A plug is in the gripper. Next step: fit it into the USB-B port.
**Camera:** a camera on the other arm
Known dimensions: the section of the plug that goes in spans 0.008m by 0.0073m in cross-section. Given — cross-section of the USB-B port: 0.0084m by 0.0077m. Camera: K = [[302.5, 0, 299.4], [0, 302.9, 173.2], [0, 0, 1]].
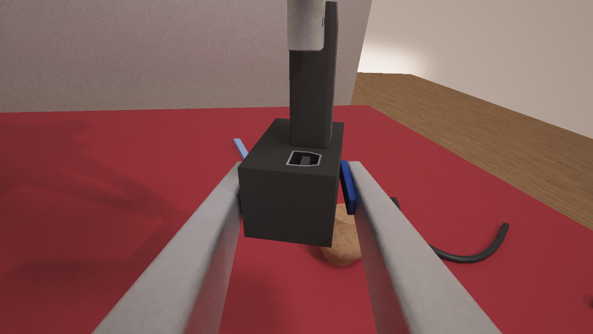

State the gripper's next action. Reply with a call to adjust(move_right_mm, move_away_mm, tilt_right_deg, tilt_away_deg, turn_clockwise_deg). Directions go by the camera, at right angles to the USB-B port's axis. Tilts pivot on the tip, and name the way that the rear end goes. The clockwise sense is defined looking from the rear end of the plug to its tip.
adjust(0.1, 0.0, 0, 0, 0)
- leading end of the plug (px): (306,49)
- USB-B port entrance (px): (304,158)
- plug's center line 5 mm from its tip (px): (306,25)
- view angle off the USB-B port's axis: 64°
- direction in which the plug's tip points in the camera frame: [-0.01, 0.88, 0.48]
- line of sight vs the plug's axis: 84°
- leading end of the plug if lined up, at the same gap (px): (306,49)
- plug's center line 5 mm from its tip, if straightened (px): (307,25)
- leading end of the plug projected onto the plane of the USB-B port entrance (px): (304,158)
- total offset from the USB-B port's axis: 0 mm
